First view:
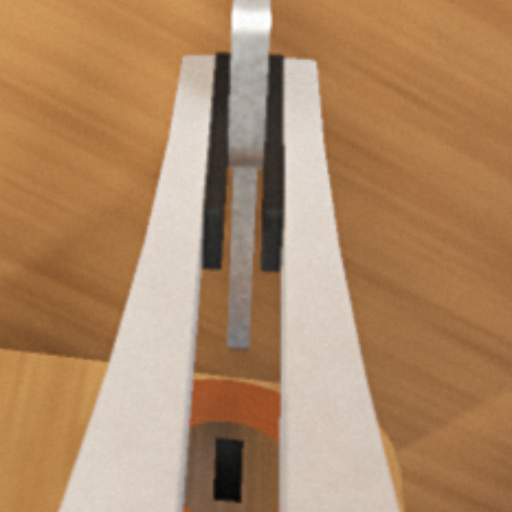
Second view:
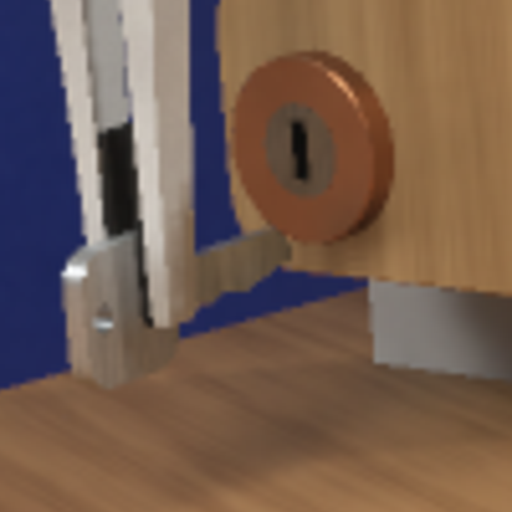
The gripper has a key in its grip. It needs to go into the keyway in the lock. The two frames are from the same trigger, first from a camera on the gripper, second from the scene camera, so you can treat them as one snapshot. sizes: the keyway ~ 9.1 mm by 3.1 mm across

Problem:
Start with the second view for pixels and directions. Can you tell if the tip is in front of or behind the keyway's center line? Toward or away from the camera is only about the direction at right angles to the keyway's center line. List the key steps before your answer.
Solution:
The second view: tip at (284,252), keyway at (300,150)
The first view: tip at (238,343), keyway at (228,469)
Let g be the gap along the axis, d the offset away from the second view's camera, and s the offset downward in the second view
s ≈ 13.9 mm
In the second view it looks 6.4 mm out along the axis: 0.7 g + 0.71 d - 0.01 s = 6.4
In the first view it looks -1.6 mm across the axis (right is positive): 0.92 d - 0.38 s = -1.6
Solving: g = 5.3 mm, d = 4.0 mm
Answer: behind
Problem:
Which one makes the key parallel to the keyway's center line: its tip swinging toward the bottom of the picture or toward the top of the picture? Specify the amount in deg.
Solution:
down, 1°
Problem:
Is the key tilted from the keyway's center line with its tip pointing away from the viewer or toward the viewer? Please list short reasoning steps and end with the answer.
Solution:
If it were straight, the key would be seen about 45° from end-on
It's seen about 39° from end-on
Its tail end leans 45 - 39 = 6° toward the viewer, so its tip points away from the viewer
Answer: away
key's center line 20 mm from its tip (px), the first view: (244,197)
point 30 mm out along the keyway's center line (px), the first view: (271,244)
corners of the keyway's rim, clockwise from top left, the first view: (215,437), (243,440), (241,503), (212,500)
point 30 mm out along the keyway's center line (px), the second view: (157,190)
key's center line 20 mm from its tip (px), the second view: (201,281)
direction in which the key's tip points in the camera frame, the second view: [0.48, -0.19, 0.85]
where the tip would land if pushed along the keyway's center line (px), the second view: (308,244)
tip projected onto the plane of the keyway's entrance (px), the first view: (231,377)
